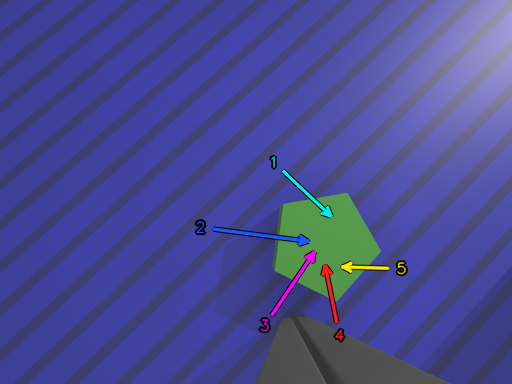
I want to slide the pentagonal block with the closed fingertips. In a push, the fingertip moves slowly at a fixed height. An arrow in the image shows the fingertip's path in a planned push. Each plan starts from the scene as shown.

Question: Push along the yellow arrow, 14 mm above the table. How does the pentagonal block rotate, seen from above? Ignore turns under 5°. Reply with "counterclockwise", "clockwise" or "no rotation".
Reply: clockwise

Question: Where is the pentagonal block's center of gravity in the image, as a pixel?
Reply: (320, 242)

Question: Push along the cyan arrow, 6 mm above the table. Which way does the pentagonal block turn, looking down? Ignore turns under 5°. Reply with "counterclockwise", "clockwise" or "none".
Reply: clockwise
